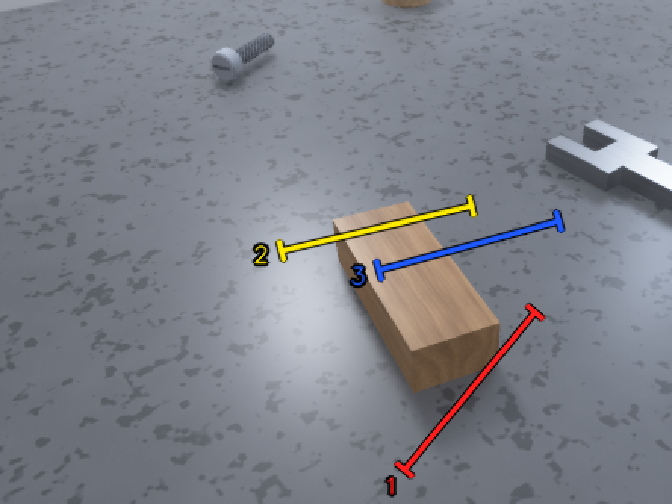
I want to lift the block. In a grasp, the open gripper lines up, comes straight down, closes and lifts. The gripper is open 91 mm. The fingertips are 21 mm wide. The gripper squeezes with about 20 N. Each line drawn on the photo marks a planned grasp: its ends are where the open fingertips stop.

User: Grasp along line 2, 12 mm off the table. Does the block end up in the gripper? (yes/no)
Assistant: yes
